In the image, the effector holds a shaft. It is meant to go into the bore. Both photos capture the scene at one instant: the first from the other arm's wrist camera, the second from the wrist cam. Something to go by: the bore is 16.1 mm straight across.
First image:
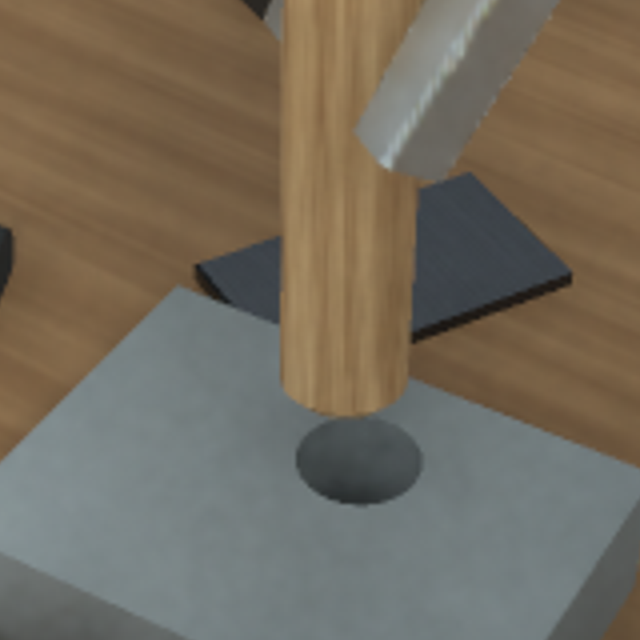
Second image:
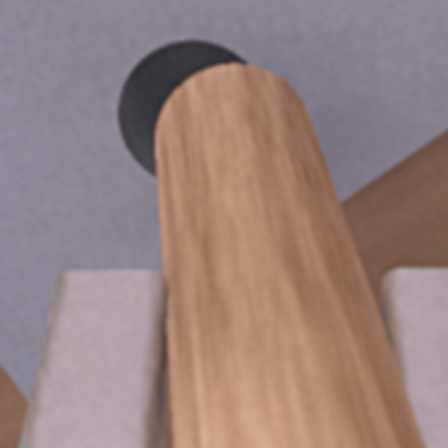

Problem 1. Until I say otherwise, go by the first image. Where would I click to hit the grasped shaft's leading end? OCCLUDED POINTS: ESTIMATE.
(343, 391)

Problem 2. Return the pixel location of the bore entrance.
(359, 459)

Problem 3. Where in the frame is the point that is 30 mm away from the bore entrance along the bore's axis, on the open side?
(366, 274)

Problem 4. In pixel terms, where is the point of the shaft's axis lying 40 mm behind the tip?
(352, 101)

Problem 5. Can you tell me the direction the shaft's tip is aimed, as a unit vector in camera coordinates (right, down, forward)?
[-0.04, 0.79, 0.62]

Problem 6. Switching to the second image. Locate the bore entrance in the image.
(192, 114)

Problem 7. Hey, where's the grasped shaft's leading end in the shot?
(233, 133)

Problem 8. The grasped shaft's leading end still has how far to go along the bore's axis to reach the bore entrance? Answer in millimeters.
8.0 mm

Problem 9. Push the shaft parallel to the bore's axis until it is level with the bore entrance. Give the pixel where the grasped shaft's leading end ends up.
(236, 112)

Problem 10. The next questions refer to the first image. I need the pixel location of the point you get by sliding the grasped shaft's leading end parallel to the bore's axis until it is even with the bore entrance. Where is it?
(342, 437)

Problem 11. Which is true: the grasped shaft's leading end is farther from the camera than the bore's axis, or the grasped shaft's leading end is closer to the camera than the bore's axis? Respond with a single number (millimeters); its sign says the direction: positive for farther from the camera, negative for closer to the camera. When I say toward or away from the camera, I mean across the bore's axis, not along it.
4.0

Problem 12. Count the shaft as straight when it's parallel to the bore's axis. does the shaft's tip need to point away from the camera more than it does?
yes

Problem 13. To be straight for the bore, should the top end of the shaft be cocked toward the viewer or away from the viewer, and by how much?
Toward the viewer, 7°
